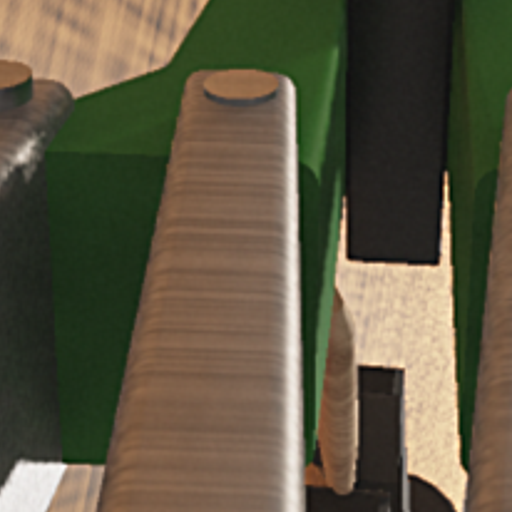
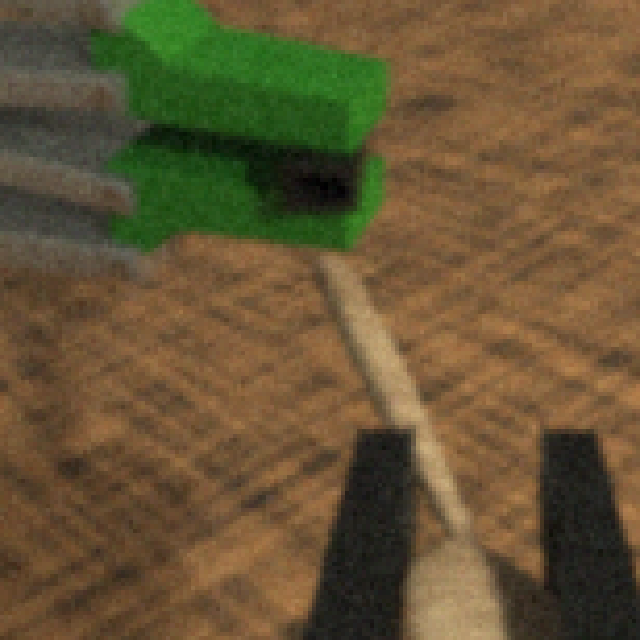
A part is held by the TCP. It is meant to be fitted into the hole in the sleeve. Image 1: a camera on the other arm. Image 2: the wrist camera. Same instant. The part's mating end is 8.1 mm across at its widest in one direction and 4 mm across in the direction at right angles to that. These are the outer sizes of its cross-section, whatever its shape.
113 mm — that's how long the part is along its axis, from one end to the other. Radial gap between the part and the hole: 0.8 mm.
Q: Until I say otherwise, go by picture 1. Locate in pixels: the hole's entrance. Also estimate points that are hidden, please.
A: x=396, y=219

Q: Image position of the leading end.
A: x=327, y=293

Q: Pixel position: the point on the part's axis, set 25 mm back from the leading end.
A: x=332, y=386

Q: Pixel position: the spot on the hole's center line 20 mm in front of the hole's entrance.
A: x=392, y=361

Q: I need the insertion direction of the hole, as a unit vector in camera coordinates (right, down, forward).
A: [0.02, -0.85, -0.53]

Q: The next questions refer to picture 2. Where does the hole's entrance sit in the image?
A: x=319, y=189

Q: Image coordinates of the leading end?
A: x=329, y=263

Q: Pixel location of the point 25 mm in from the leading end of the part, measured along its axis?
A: x=367, y=342

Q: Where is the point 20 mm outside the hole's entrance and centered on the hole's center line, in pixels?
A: x=306, y=243

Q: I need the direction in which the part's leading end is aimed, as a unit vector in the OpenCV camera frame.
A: [-0.32, -0.53, 0.79]

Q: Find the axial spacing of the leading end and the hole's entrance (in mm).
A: 13.4

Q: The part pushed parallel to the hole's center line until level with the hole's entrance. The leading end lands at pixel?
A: x=337, y=227

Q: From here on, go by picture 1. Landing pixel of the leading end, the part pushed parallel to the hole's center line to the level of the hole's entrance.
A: x=326, y=196

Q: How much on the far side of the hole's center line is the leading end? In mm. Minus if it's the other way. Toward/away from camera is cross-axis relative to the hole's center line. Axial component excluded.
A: +3.3

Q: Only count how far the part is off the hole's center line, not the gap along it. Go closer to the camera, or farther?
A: Closer.

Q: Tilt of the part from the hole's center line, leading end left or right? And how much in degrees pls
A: 1° left

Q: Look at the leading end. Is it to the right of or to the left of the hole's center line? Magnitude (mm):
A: 6.9 mm left

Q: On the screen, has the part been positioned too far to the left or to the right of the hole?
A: It has been positioned too far to the left.

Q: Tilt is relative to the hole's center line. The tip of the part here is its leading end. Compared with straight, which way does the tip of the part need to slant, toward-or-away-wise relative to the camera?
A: Away from the camera

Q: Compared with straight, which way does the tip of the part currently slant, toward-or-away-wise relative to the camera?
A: Toward the camera

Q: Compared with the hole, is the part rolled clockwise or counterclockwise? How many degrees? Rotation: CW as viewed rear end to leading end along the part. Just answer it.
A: 30° clockwise

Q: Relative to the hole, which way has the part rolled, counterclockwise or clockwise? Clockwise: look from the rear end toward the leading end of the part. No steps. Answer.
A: Clockwise

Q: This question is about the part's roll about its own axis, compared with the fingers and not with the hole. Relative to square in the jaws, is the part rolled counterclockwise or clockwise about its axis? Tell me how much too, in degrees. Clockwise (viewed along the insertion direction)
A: 32° clockwise

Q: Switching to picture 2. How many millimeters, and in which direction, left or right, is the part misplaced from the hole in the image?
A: 4.3 mm, right

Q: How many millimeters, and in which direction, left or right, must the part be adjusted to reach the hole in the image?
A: 4.3 mm, left
